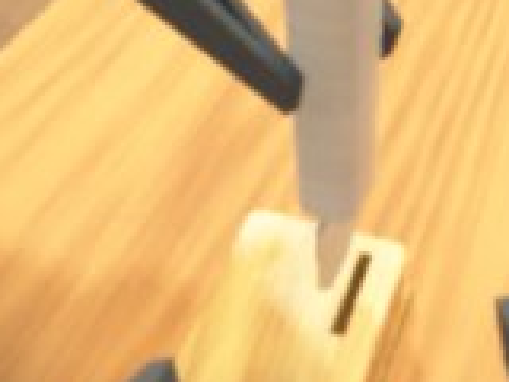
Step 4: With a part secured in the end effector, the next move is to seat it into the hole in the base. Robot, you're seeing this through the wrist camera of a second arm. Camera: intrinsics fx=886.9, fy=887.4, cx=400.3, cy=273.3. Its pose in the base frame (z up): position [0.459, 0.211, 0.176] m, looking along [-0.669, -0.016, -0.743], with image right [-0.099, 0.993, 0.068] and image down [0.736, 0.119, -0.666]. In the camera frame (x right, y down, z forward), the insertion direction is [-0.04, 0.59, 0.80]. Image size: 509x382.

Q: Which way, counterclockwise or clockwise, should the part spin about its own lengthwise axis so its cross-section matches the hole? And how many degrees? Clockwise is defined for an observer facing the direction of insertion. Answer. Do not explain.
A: Counterclockwise, 3°

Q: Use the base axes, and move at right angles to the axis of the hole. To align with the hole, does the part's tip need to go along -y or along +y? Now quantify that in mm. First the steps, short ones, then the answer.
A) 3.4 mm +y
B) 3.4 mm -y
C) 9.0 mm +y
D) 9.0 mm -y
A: Move right ≈ 3.4 mm, along [-0.15, 0.99, 0.03]
Move to the far side ≈ -0.2 mm, along [-0.98, -0.15, 0.09]
y: 3.4 × 0.99 + -0.2 × -0.15 = 3.4 mm
Answer: A

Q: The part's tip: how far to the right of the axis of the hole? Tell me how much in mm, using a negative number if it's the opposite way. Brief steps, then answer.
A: Tip at [339, 270], hole at [352, 292]
Gap along the axis ≈ 10.0 mm
Pushed straight in, it lands at [339, 292]
Its miss has a component of 12.5 px left
Scale that way ≈ 3.66 px/mm
Offset = 12.5 / 3.66 = 3.4 mm
Answer: -3.4

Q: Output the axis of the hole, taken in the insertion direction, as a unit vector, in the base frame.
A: [-0.10, 0.02, -1.00]

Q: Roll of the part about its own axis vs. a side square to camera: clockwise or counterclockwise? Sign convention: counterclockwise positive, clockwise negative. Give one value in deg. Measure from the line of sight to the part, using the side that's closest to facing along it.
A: -21

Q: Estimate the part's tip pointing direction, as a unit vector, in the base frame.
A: [-0.09, 0.01, -1.00]

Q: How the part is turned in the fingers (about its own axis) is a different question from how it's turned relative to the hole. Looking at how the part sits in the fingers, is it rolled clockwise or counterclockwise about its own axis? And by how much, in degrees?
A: Counterclockwise, 29°
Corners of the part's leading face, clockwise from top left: [345, 253], [348, 254], [332, 288], [329, 287]
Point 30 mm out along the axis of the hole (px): [352, 222]
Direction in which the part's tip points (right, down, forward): [-0.04, 0.60, 0.80]
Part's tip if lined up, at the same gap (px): [352, 270]
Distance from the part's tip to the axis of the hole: 3.4 mm
